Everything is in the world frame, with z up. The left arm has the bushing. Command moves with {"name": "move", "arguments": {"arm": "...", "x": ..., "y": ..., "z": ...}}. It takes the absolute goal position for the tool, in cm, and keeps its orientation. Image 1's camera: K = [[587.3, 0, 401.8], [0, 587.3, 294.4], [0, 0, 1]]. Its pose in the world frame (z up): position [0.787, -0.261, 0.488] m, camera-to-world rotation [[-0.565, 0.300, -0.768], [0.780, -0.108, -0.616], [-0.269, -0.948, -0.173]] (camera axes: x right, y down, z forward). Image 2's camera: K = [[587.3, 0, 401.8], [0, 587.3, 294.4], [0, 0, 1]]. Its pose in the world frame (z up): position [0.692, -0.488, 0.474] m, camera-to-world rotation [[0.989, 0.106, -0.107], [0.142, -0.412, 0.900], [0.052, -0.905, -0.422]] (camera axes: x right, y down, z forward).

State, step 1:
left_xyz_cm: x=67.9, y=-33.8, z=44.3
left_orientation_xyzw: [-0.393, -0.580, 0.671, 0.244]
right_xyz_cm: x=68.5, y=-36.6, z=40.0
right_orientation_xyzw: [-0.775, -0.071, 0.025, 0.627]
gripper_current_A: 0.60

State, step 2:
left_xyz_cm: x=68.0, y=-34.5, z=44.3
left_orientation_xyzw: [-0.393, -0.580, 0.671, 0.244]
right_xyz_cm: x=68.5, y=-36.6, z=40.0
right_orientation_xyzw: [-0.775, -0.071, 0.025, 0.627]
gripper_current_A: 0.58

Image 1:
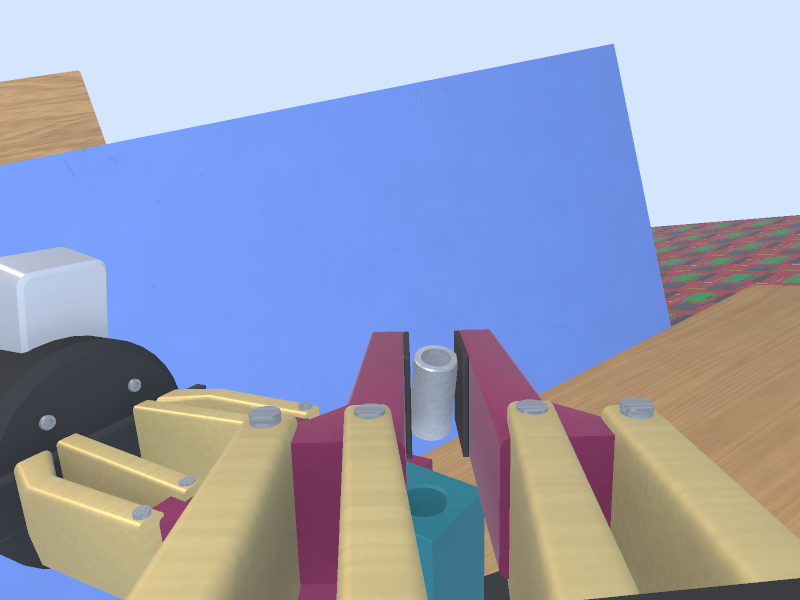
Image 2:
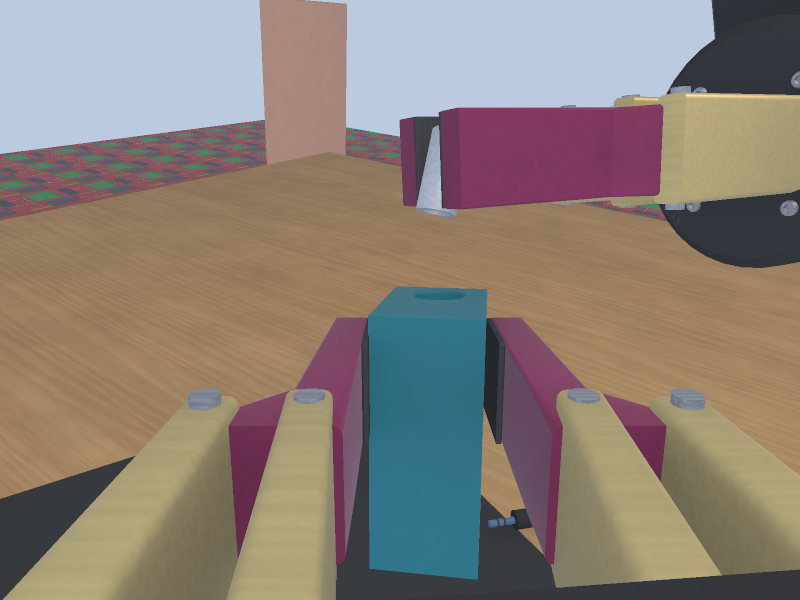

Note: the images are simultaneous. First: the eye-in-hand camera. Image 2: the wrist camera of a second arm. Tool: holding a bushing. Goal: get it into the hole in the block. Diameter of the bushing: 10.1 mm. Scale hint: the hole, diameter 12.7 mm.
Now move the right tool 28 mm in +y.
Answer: {"name": "move", "arguments": {"arm": "right", "x": 68.5, "y": -33.8, "z": 40.0}}
